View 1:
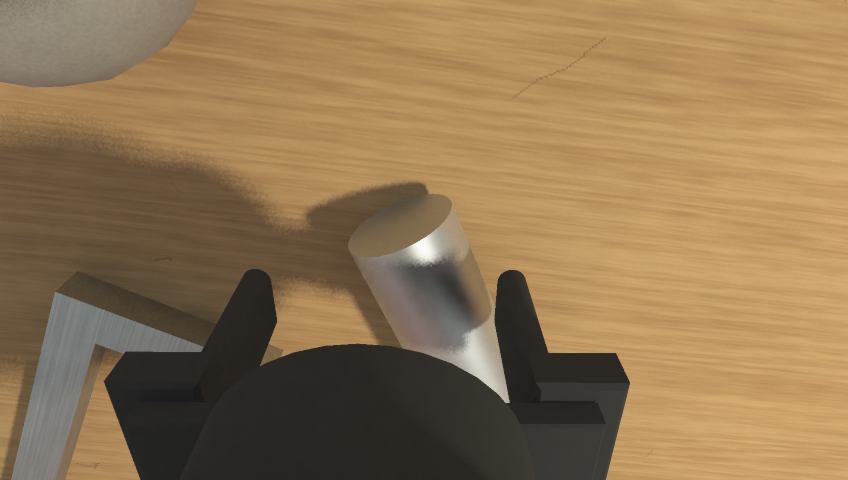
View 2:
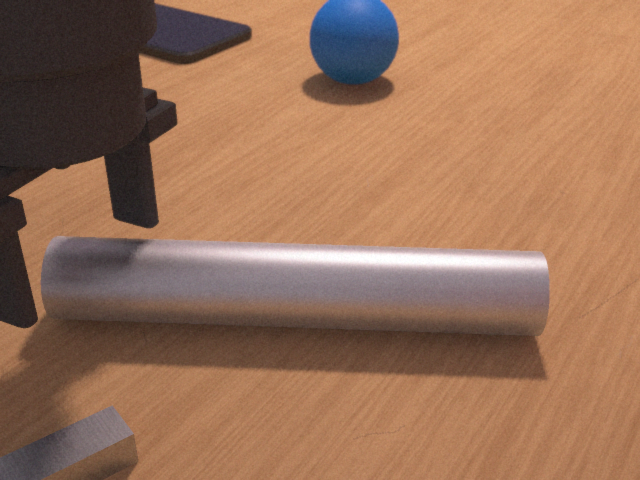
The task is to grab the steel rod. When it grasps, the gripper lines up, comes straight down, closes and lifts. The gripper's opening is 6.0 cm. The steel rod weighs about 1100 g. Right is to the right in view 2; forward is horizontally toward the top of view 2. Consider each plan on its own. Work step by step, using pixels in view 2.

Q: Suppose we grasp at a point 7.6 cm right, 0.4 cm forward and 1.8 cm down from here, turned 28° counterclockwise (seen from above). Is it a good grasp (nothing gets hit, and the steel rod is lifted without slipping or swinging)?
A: Open fingertips: (289, 256) and (293, 353)
Their height above the table: 1.0 cm
Way in: clear.
The fingers overlap it by 2.1 cm from their tips.
Width at the pads: 3.2 cm
Once gripped, the pads press on it about 5° from head-on.
Weight: about 1100 g
Center of mass: (295, 285), 0.2 cm horizontally from the middle of where it's gripped
The pads can hold that.
Answer: Yes.

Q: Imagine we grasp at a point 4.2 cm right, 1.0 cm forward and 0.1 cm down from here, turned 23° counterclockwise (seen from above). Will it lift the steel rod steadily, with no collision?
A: Open fingertips: (186, 303) and (212, 212)
Their height above the table: 2.7 cm
Way in: clear.
The fingers overlap it by 0.4 cm from their tips.
They meet a corner or a slope.
That's too steep for friction to hold.
Answer: No

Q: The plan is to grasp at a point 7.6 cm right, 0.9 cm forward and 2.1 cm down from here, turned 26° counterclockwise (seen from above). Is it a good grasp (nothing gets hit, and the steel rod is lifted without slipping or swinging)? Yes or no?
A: Open fingertips: (292, 253) and (290, 348)
Their height above the table: 0.8 cm
Way in: clear.
The fingers overlap it by 2.4 cm from their tips.
Width at the pads: 3.1 cm
Once gripped, the pads press on it head-on.
Weight: about 1100 g
Center of mass: (295, 285), 0.1 cm horizontally from the middle of where it's gripped
The pads can hold that.
Answer: Yes

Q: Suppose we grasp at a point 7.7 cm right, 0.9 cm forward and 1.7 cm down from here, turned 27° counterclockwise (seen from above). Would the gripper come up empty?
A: Open fingertips: (294, 247) and (294, 341)
Their height above the table: 1.1 cm
Way in: clear.
The fingers overlap it by 2.0 cm from their tips.
Width at the pads: 3.1 cm
Once gripped, the pads press on it head-on.
Weight: about 1100 g
Center of mass: (295, 285), 0.0 cm horizontally from the middle of where it's gripped
The pads can hold that.
Answer: No

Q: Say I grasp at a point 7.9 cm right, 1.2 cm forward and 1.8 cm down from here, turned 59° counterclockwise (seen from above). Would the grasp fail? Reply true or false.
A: Open fingertips: (261, 250) and (345, 327)
Their height above the table: 1.1 cm
Way in: a finger hits the steel rod at (367, 291).
Answer: true

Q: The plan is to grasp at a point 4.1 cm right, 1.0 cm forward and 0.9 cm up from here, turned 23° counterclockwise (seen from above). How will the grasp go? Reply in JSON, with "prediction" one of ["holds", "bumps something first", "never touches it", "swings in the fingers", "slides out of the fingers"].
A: Open fingertips: (182, 276) and (209, 188)
Their height above the table: 3.8 cm
Way in: clear.
Between the pads: nothing. They close 0.6 cm short of it.
Answer: {"prediction": "never touches it"}
